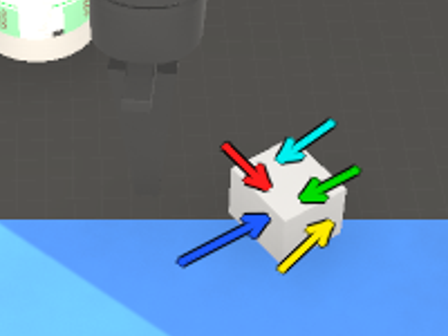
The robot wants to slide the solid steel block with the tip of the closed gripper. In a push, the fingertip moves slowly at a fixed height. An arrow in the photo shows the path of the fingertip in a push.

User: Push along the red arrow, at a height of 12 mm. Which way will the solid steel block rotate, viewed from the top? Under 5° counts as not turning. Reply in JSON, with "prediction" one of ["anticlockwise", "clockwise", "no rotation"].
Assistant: {"prediction": "no rotation"}
